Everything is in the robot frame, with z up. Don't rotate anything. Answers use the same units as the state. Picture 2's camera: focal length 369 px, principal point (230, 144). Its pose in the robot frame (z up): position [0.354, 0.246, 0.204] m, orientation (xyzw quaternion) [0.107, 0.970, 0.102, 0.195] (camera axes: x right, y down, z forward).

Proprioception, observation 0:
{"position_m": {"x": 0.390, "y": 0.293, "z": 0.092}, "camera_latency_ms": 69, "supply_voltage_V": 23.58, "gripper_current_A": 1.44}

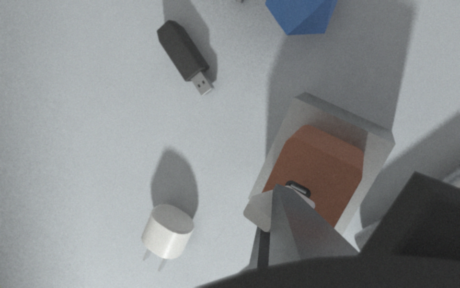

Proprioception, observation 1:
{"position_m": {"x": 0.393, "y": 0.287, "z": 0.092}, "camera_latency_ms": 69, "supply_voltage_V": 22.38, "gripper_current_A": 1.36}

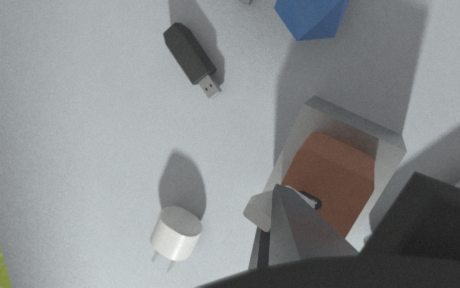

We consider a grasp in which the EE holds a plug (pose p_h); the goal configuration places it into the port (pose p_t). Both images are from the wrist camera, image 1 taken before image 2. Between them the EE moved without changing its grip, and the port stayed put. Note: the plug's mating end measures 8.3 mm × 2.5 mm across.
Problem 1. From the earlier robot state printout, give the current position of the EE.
{"x": 0.393, "y": 0.287, "z": 0.092}

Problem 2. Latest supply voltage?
22.38 V

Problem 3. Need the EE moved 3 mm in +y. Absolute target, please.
{"x": 0.393, "y": 0.290, "z": 0.092}
